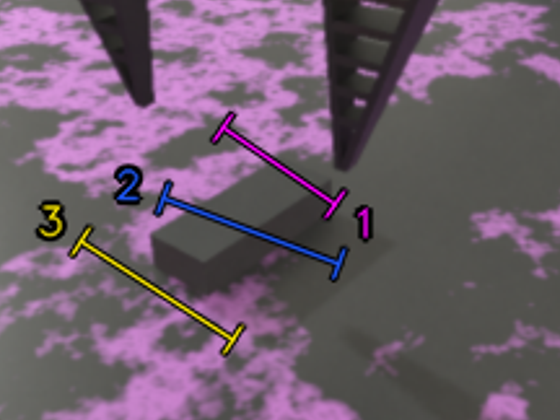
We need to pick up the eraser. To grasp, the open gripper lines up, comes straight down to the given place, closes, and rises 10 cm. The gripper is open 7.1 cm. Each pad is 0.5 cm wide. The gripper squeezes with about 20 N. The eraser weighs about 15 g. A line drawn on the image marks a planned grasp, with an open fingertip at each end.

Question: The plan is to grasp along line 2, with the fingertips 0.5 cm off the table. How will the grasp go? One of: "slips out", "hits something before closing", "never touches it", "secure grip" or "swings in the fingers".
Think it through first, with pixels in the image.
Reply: Open fingertips: (163, 198) and (338, 263)
Way in: clear.
The fingers overlap it by 0.8 cm from their tips.
Width at the pads: 2.4 cm
Once gripped, the pads press on it about 5° from head-on.
Weight: about 15 g
Center of mass: (246, 221), 0.2 cm horizontally from the middle of where it's gripped
The pads can hold that.
Answer: secure grip
